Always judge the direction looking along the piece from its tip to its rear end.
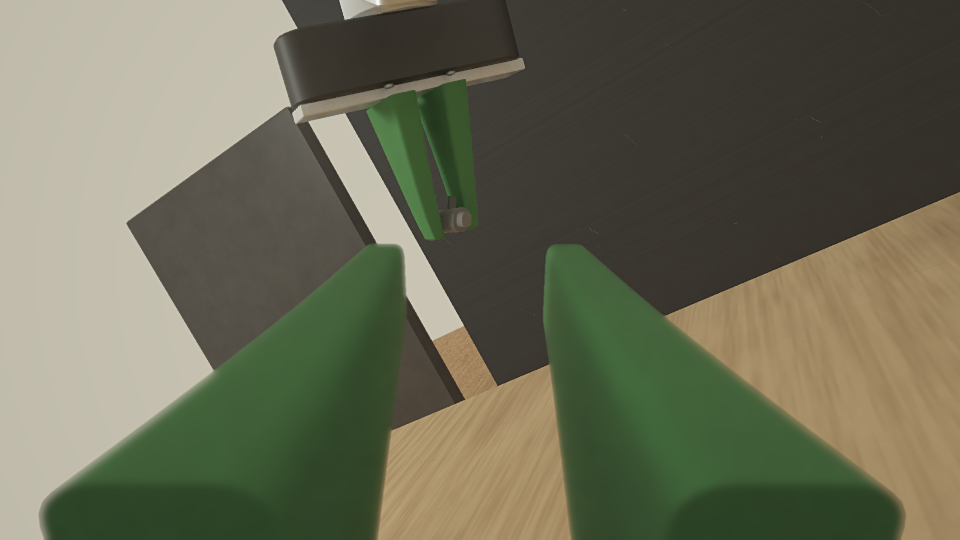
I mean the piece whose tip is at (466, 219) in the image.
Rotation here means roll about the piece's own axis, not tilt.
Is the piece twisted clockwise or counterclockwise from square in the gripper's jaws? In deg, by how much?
Clockwise, 21 deg
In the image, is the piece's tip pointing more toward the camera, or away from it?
Toward
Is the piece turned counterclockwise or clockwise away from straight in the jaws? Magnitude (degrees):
Clockwise, 21 deg
